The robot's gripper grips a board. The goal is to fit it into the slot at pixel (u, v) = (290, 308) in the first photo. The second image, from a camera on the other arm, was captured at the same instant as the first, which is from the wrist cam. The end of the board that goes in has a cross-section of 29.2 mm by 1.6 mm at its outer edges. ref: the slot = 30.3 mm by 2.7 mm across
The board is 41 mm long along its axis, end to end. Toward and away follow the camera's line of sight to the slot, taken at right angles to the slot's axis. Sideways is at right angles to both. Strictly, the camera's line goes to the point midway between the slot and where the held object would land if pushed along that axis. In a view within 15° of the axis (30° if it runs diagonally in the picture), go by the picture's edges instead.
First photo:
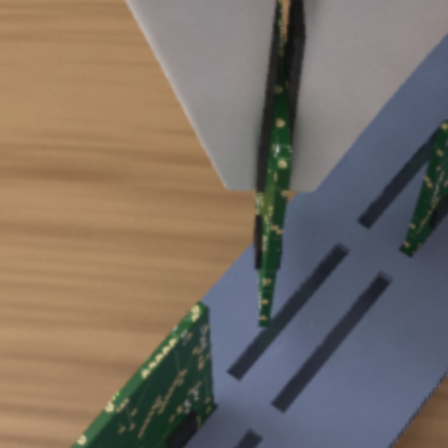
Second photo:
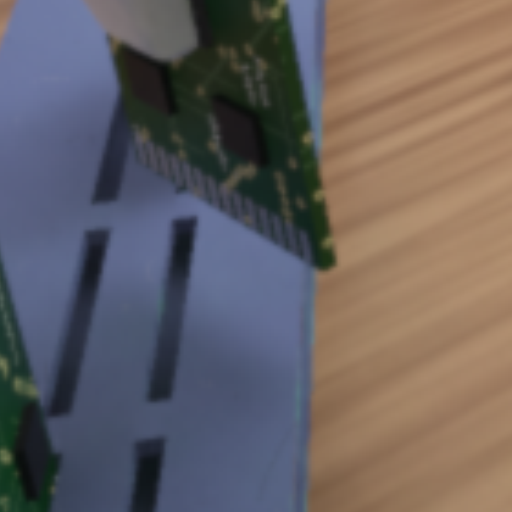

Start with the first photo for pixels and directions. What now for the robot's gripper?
Turn the board 39 deg clockwise, as seen from its top. Move the board 5.4 mm right and 5.7 mm to the near side. Then guide it straight in.
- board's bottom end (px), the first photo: [261, 243]
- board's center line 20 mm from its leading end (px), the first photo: [269, 169]
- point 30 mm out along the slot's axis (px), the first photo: [301, 211]
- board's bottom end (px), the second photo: [233, 212]
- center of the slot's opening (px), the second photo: [171, 302]
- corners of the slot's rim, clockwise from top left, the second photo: [171, 219], [198, 215], [171, 399], [140, 404]
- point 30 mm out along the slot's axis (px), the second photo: [111, 31]
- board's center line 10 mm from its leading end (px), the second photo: [214, 124]
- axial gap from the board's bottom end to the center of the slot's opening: 10.5 mm
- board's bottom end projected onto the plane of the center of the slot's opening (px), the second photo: [251, 302]
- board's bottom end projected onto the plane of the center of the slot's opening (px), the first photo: [259, 274]
